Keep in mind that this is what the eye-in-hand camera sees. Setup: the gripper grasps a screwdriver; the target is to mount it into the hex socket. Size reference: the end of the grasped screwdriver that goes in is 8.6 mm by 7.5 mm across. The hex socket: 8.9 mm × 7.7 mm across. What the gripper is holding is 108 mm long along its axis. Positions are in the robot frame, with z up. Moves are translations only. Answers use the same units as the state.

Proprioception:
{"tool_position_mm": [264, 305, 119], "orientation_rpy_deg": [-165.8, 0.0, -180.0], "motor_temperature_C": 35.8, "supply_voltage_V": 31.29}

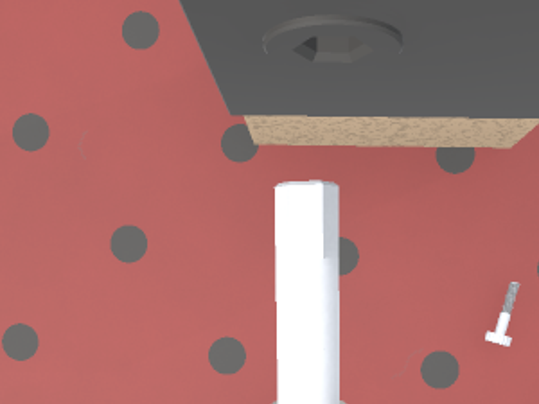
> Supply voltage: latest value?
31.29 V
